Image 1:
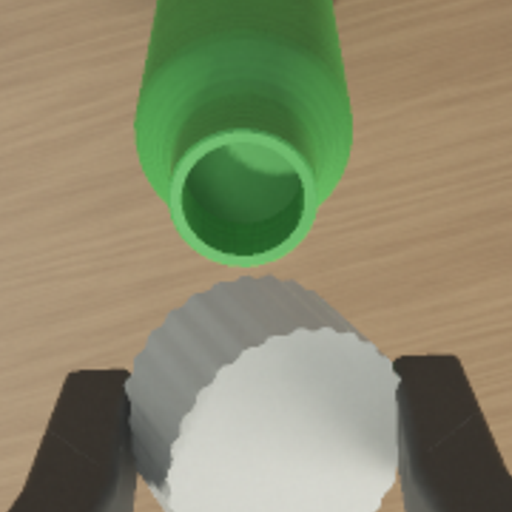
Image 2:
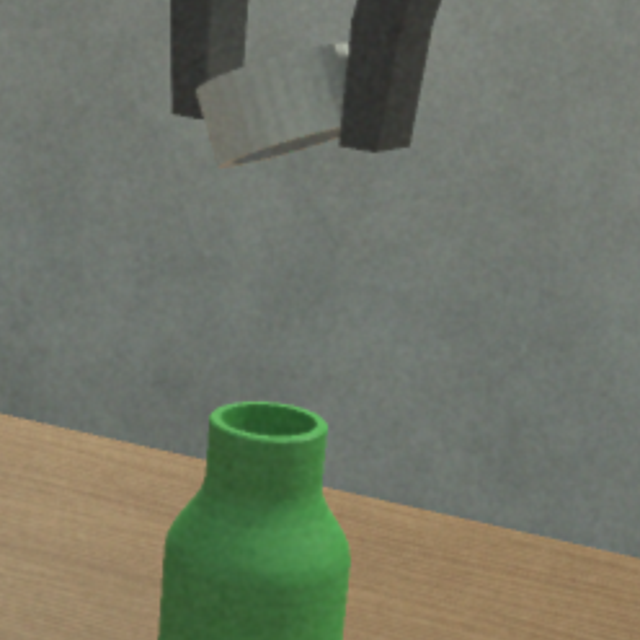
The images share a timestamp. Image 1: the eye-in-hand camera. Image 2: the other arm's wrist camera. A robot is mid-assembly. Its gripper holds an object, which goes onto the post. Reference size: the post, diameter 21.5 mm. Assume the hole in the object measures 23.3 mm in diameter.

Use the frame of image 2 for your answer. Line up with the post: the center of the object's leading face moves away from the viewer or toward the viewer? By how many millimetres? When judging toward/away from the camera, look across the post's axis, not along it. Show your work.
Image 2: leading end at (295, 145), post at (268, 419)
Image 1: leading end at (238, 391), post at (243, 199)
Let g be the gap along the axis, d the offset away from image 2's camera, and s the offset to the right in image 2
s ≈ 0.5 mm
In image 2 it looks 47.2 mm out along the axis: 0.95 g + 0.32 d = 47.2
In image 1 it looks -0.3 mm across the axis (right is positive): 0.62 d - 0.79 s = -0.3
Solving: g = 49.6 mm, d = 0.2 mm
Final answer: 0.2 mm toward
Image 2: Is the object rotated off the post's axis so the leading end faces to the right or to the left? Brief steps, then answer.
Leading end at (295, 145)
10 mm back along its center line: (279, 88)
If it were straight, that would be at (300, 86)
The difference has a component of 20.6 px to the left
At about 5.86 px/mm, that's 20.6 / 5.86 = 3.5 mm
Its back end leans asin(3.5 / 10) = 20° that way, so its leading end points to the right
Final answer: right
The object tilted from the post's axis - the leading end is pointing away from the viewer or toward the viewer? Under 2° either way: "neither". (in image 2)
toward
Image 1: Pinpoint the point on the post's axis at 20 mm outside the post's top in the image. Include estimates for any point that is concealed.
(242, 264)
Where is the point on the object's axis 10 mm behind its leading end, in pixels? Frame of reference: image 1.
(277, 436)
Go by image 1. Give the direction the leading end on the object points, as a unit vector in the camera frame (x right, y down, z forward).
[-0.40, -0.23, 0.89]
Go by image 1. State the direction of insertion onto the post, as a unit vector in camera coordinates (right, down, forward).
[0.02, -0.29, 0.96]
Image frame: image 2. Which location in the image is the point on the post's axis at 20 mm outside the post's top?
(277, 313)
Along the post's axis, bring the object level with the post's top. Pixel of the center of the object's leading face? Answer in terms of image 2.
(271, 419)
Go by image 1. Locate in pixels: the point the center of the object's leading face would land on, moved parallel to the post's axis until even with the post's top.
(240, 202)
